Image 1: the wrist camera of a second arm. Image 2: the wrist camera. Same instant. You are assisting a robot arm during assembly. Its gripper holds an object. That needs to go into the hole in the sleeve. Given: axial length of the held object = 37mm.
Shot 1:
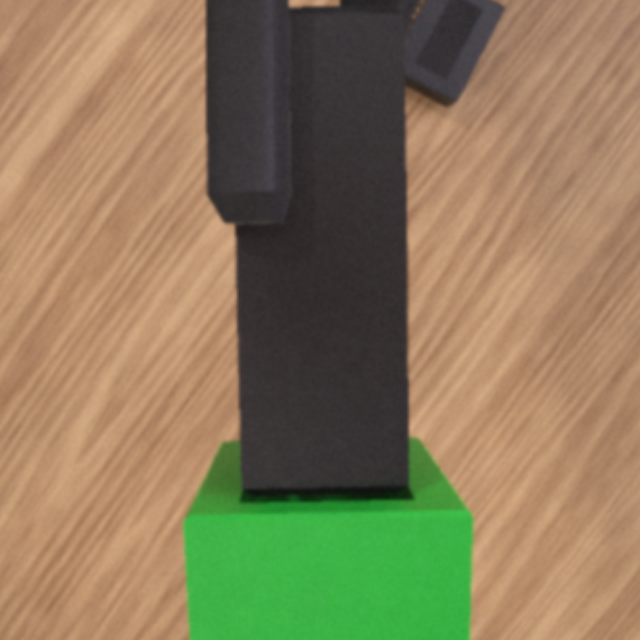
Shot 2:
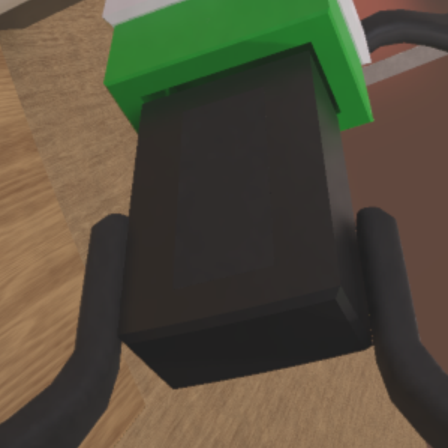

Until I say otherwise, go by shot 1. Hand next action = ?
It's lined up and straight, so slide it straight in.

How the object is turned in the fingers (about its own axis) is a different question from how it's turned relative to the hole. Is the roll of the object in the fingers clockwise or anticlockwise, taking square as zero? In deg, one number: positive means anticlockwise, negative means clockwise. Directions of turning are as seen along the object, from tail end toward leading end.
21
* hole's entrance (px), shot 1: [323, 469]
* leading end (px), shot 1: [322, 466]
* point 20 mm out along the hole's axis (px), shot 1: [320, 236]
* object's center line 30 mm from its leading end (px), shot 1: [317, 117]
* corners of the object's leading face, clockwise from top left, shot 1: [264, 445], [376, 443], [397, 493], [252, 496]
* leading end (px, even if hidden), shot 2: [240, 107]
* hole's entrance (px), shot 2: [242, 105]
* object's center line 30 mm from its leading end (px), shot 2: [245, 294]
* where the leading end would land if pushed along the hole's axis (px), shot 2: [240, 106]
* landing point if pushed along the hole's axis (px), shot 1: [322, 468]

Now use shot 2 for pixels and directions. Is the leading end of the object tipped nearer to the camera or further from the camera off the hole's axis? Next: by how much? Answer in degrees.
0 deg
